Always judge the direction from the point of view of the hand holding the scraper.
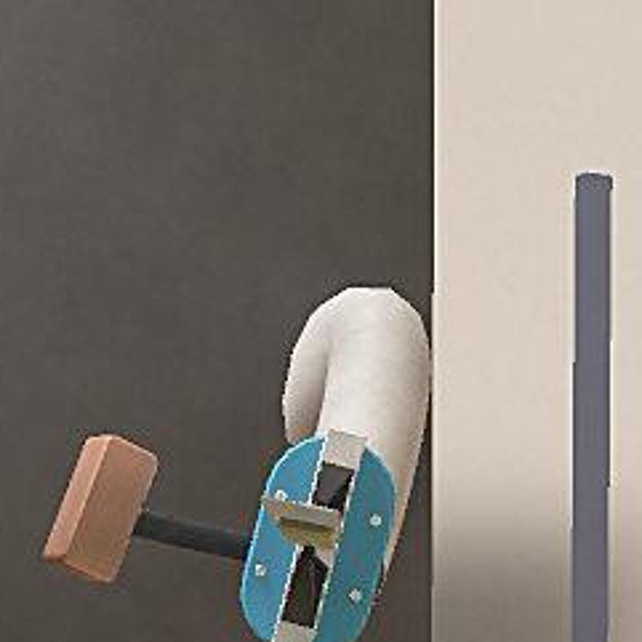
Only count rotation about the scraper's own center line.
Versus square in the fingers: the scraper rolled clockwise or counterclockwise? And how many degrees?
clockwise, 3°
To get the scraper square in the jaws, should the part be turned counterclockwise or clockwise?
counterclockwise
